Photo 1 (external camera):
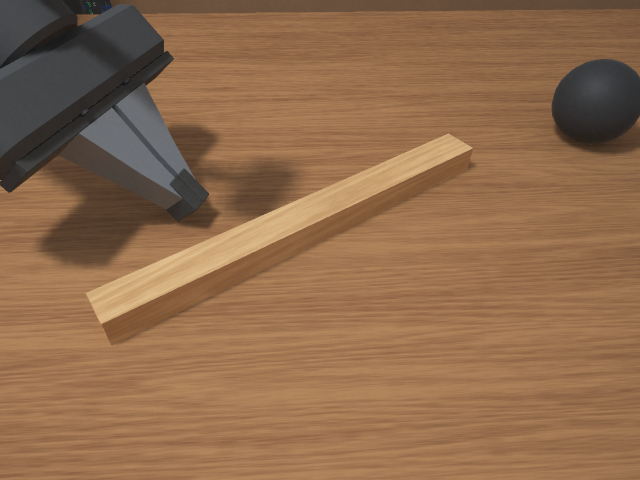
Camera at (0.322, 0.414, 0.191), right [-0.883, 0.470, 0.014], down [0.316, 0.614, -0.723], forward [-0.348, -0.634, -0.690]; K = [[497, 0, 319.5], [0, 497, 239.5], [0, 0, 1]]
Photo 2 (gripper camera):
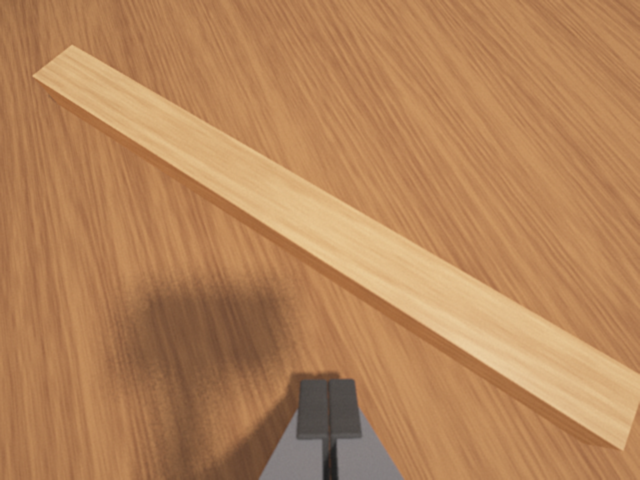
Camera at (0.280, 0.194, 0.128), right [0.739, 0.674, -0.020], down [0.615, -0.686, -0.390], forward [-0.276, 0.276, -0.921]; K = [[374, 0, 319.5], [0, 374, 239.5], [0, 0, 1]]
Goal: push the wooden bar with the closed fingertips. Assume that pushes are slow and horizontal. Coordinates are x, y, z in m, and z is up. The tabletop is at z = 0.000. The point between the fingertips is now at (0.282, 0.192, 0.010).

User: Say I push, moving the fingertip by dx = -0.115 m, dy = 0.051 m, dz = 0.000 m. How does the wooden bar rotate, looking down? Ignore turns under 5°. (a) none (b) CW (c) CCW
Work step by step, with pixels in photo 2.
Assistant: The push goes from (328, 406) to (202, 100).
In photo 2, it goes mostly up.
The center of mass is at (283, 209).
The push's line passes left of the center of mass.
Pushing up, left of the center of mass, turns it clockwise.
Answer: b
